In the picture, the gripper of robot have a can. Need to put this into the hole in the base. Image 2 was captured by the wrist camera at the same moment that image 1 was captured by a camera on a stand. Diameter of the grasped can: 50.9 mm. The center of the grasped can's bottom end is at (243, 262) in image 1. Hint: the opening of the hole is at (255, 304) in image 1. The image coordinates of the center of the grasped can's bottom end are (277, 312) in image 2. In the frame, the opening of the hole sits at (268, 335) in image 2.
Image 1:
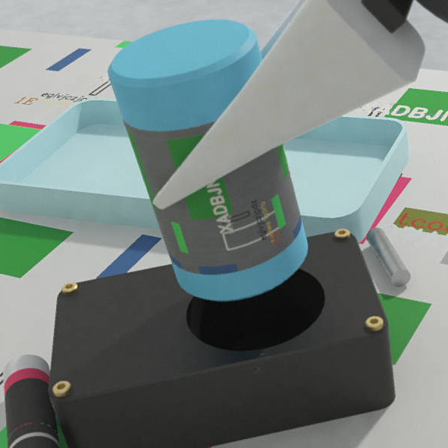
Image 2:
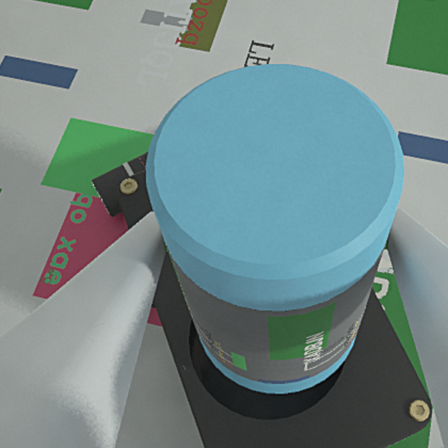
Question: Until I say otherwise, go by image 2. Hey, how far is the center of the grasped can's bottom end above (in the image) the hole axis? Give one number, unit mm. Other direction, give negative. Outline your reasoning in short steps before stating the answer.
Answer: Lower end at (277, 312), hole at (268, 335)
Gap along the axis ≈ 17.6 mm
Pushed straight in, it lands at (277, 326)
Its miss has a component of 8.7 px toward the top of the picture
Scale that way ≈ 2.92 px/mm
Offset = 8.7 / 2.92 = 3.0 mm
Answer: 3.0

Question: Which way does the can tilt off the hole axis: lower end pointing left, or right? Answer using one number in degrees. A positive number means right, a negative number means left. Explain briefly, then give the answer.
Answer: Lower end at (277, 312)
50 mm back along its center line: (276, 242)
If it were straight, that would be at (277, 257)
The difference has a component of 0.8 px left
At about 4.06 px/mm, that's 0.8 / 4.06 = 0.2 mm
Its tail end leans asin(0.2 / 50) = 0° that way
Answer: 0

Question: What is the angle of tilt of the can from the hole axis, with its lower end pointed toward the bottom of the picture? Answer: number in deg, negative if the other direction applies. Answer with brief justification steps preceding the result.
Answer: Lower end at (277, 312)
50 mm back along its center line: (276, 242)
If it were straight, that would be at (277, 257)
The difference has a component of 15.1 px toward the top of the picture
At about 3.8 px/mm, that's 15.1 / 3.8 = 4.0 mm
Its tail end leans asin(4.0 / 50) = 5° that way, so its lower end points toward the bottom of the picture
Answer: 5
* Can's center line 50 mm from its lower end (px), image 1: (209, 148)
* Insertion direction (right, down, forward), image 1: [0.11, 0.83, 0.54]
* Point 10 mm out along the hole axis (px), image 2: (267, 328)
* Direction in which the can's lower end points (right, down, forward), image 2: [0.02, 0.52, 0.86]
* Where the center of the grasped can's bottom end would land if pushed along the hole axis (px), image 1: (250, 299)

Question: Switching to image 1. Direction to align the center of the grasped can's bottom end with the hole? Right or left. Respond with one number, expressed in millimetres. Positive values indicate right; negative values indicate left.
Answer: 1.5

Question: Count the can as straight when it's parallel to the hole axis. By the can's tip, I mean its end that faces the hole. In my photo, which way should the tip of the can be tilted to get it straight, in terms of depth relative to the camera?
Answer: Away from the camera

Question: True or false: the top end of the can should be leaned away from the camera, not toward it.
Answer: False
